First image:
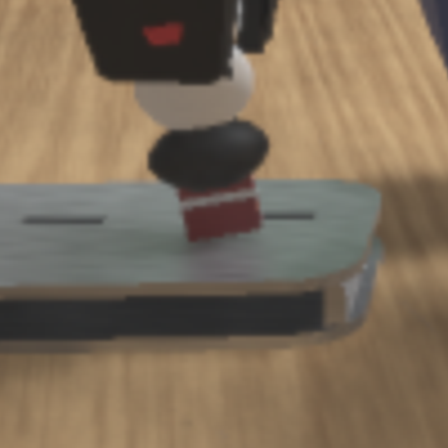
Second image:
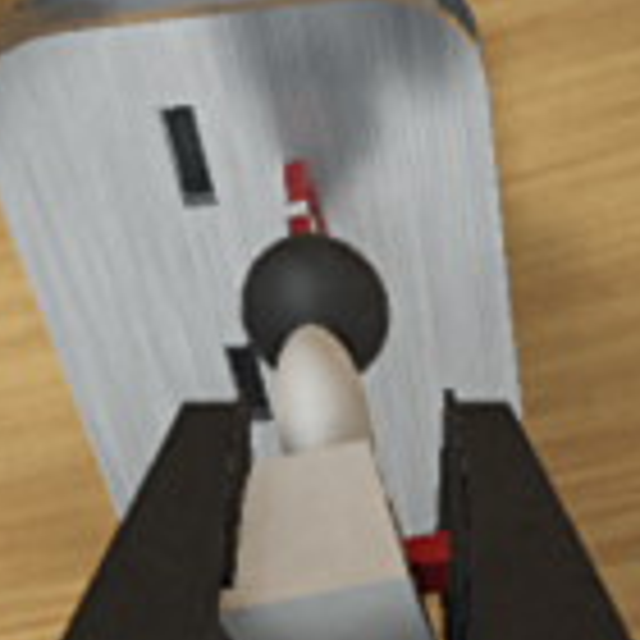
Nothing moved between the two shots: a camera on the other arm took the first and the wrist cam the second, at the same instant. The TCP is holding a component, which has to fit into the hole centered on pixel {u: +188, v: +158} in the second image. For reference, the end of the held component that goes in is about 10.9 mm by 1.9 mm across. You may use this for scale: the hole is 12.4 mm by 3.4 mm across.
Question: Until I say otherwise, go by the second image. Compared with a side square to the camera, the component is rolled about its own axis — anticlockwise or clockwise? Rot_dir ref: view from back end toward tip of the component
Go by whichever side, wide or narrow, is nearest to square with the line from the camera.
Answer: anticlockwise
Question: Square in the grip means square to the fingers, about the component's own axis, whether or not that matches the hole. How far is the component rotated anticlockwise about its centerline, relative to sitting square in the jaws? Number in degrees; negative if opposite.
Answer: 12
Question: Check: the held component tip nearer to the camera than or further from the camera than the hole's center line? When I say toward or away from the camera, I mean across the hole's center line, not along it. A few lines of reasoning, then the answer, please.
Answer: The second image: tip at [305, 196], hole at [188, 158]
The first image: tip at [225, 233], hole at [273, 216]
Let g be the gap along the axis, d the offset away from the second image's camera, and s the offset to the right in the second image
s ≈ 11.3 mm
In the second image it looks 1.9 mm out along the axis: 0.66 g + 0.75 d - 0.05 s = 1.9
In the first image it looks -2.0 mm out along the axis: 0.95 g + 0.12 d - 0.28 s = -2.0
Solving: g = 0.9 mm, d = 2.5 mm
Answer: further
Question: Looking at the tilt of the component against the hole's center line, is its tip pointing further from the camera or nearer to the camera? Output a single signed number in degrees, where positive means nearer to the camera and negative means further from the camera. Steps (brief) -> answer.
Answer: Tip at [305, 196]
30 mm back along its center line: [332, 506]
If it were straight, that would be at [294, 480]
The difference has a component of 27.5 px further from the camera
At about 8.55 px/mm, that's 27.5 / 8.55 = 3.2 mm
Its back end leans asin(3.2 / 30) = 6° that way, so its tip points nearer to the camera
Answer: 6
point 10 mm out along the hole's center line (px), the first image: [270, 153]
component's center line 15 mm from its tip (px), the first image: [205, 138]
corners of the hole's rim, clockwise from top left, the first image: [234, 214], [316, 212], [313, 219], [230, 221]
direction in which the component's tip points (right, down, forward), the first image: [0.13, 0.95, 0.30]
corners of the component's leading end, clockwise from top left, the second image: [283, 162], [302, 158], [326, 228], [308, 232]
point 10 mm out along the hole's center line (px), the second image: [175, 235]
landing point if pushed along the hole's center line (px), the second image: [306, 189]
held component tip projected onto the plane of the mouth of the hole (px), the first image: [226, 239]
